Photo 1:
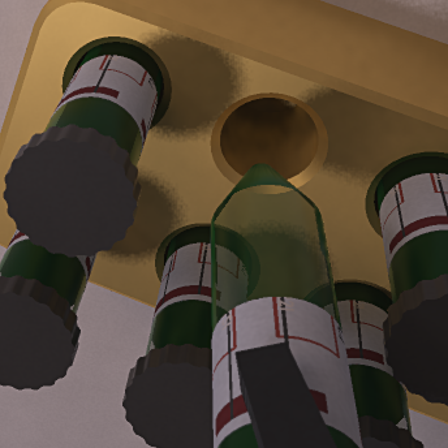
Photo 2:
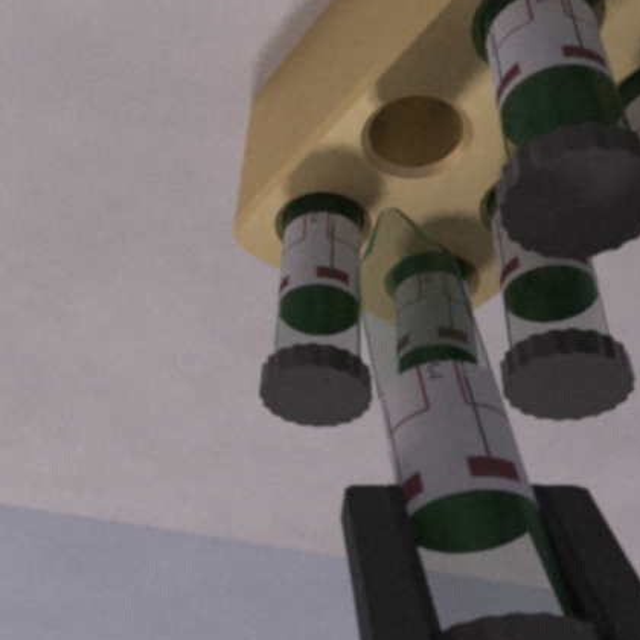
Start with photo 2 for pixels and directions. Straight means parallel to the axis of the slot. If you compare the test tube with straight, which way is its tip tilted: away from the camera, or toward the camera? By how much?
Away from the camera, 2 degrees

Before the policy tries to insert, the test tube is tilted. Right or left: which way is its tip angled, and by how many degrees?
Left, 9 degrees

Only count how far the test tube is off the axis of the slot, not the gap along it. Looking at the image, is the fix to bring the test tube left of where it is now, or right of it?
The fix is to bring it right.

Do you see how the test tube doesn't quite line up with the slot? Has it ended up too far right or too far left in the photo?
It's ended up too far left.
